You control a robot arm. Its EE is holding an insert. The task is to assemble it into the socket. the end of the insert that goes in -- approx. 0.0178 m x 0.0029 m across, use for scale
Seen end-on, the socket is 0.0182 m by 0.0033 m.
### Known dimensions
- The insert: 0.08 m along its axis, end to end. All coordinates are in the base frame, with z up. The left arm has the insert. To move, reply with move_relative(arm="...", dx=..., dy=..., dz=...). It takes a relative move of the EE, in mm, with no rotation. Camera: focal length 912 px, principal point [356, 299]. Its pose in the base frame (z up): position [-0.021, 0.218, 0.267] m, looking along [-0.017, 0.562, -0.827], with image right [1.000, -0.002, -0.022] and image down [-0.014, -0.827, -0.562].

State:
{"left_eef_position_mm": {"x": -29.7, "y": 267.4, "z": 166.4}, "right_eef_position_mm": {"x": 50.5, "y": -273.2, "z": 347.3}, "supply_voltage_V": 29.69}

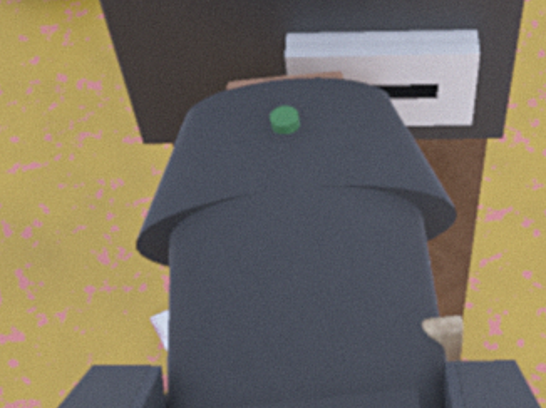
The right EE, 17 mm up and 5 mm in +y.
move_relative(arm="right", dx=0.0, dy=5.0, dz=17.0)
